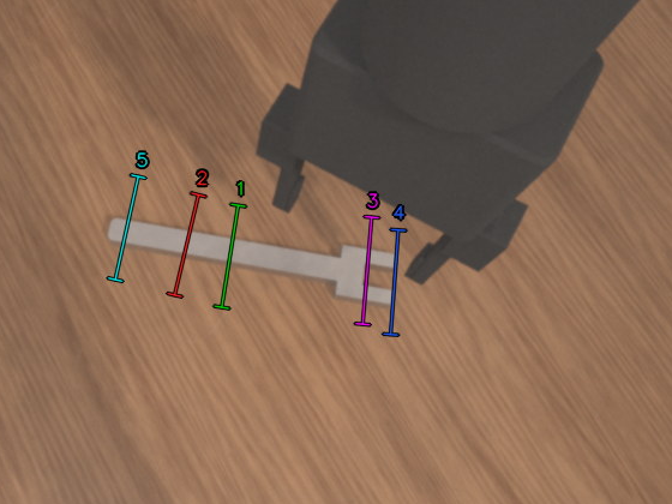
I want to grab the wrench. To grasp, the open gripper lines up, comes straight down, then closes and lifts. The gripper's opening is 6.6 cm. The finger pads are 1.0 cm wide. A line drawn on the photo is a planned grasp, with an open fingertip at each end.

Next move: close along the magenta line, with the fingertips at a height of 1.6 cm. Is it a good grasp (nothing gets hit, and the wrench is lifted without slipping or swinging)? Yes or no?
No
